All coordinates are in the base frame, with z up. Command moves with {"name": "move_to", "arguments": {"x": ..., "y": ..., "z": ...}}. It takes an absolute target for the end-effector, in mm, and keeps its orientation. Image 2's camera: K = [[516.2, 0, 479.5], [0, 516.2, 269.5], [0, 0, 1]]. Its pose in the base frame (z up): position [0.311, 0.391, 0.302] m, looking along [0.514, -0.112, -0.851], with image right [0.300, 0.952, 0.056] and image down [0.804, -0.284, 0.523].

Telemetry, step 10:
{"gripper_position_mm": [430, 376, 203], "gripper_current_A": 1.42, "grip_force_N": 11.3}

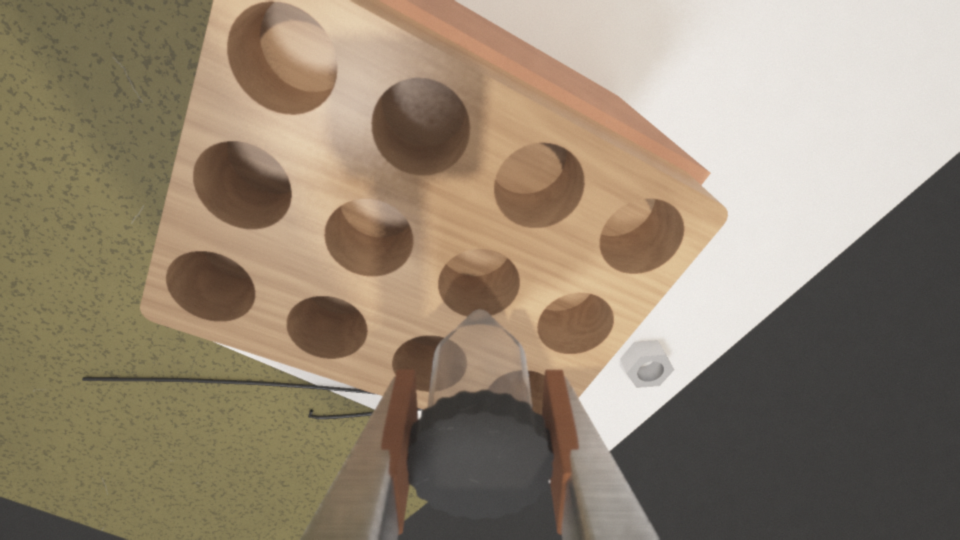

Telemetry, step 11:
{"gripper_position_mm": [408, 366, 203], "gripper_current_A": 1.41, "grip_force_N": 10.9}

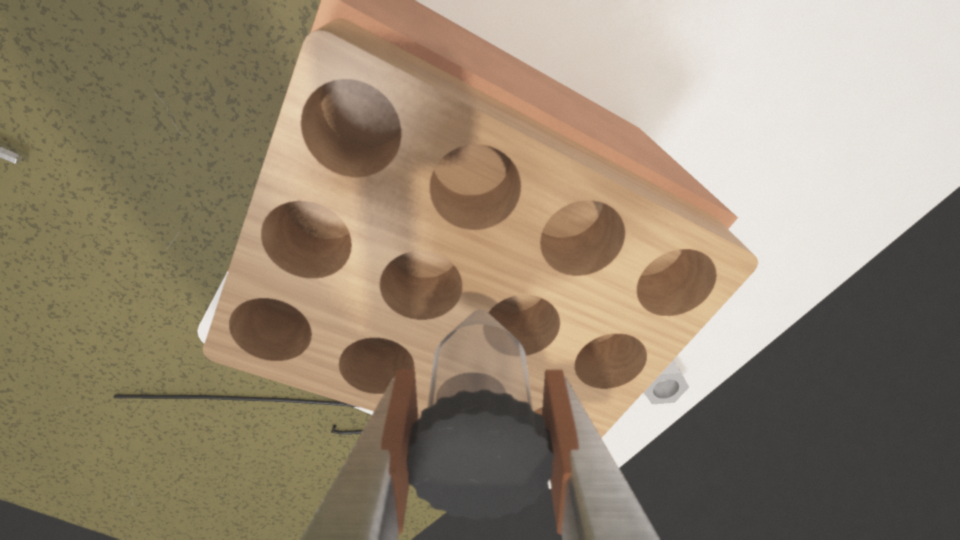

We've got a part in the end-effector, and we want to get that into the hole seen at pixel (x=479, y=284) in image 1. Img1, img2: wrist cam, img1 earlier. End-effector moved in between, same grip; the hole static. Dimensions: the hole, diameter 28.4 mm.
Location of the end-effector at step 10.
[430, 376, 203]
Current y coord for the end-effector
366
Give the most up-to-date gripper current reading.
1.41 A
